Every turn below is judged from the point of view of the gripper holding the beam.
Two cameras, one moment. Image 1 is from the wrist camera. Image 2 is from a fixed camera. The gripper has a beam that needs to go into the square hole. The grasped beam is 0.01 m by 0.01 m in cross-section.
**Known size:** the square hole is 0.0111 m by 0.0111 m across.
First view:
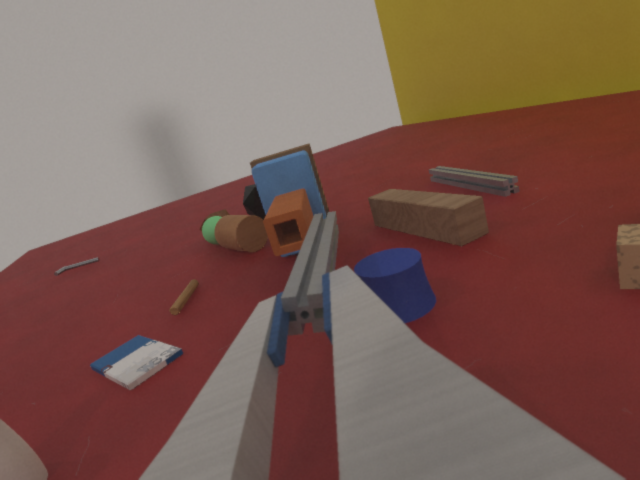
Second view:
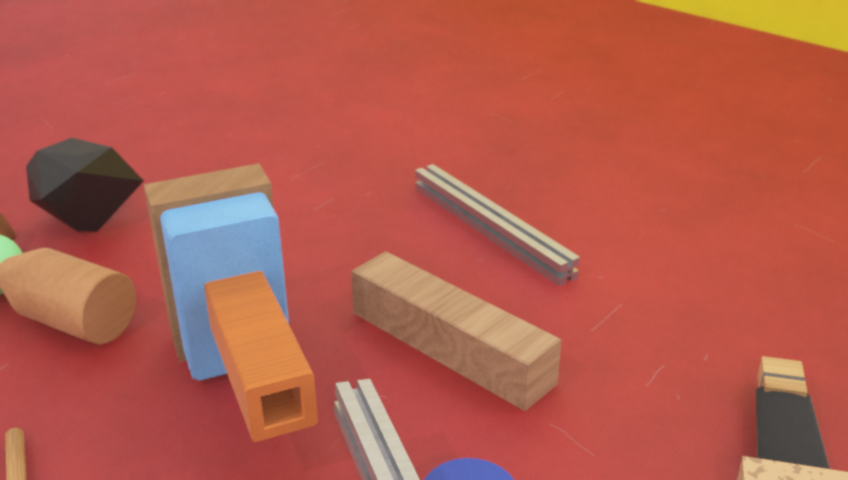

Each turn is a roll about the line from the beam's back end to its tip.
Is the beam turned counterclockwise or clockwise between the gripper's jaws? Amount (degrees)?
15.4° clockwise

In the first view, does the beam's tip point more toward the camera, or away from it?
away

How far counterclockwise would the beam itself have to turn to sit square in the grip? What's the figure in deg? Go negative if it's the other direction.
15.4
